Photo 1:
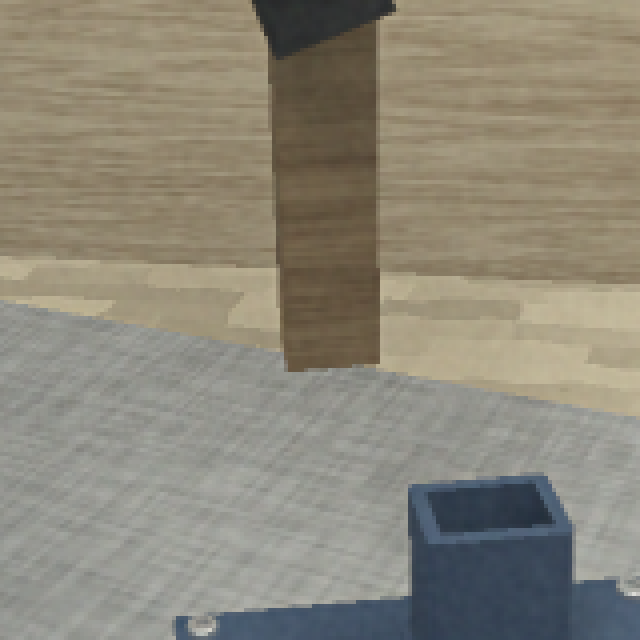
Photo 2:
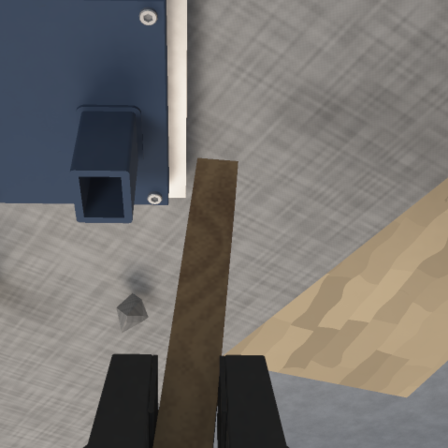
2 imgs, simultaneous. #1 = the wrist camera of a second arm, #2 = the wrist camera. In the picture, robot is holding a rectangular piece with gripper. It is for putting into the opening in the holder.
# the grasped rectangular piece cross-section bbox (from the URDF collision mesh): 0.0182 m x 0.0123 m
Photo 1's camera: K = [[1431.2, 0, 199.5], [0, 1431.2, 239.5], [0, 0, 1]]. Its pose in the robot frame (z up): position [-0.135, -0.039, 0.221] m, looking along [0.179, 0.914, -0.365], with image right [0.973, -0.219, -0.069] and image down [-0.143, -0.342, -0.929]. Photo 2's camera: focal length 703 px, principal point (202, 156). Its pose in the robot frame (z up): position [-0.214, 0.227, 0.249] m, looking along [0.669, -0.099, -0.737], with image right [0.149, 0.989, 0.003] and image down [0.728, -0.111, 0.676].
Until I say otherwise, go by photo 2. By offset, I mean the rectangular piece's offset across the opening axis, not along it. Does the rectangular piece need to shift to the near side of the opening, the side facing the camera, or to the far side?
far
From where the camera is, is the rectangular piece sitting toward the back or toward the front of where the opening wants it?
front
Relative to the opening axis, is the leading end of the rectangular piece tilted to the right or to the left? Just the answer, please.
Right
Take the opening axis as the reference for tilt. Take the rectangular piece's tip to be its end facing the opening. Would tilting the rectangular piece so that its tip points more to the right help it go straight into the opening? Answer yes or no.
no
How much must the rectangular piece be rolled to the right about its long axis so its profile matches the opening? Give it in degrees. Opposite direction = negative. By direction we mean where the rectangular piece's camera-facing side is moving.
0
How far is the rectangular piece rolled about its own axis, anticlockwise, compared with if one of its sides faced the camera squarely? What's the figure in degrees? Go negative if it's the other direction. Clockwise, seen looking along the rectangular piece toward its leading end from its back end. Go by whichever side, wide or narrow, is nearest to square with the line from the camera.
3
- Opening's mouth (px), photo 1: (488, 507)
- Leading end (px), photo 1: (329, 352)
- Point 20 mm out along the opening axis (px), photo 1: (489, 408)
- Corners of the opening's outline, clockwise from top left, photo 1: (424, 491), (534, 482), (556, 524), (441, 534)
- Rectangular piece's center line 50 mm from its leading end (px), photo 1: (322, 120)
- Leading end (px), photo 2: (216, 181)
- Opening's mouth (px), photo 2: (102, 197)
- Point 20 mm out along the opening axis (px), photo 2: (95, 242)
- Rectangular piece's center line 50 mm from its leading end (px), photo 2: (200, 317)
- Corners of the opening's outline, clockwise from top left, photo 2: (78, 176), (121, 177), (124, 217), (84, 217)
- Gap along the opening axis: 14.4 mm
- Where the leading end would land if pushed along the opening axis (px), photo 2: (216, 149)
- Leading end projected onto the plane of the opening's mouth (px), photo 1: (331, 415)
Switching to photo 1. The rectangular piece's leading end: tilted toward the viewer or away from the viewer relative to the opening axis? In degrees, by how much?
Away, 6°
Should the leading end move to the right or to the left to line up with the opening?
Right
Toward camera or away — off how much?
34.0 mm away from the camera.
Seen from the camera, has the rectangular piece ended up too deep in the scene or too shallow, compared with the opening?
Too deep
